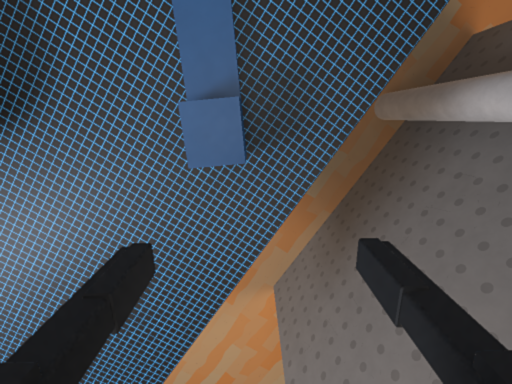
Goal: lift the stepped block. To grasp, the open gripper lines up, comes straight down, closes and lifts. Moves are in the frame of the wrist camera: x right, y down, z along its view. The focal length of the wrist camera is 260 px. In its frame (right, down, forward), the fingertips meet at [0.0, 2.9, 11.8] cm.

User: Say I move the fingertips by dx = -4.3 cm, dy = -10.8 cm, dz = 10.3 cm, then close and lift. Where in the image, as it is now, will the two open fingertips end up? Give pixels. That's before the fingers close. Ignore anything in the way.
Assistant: [151, 100] and [259, 98]

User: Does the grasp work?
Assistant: No.
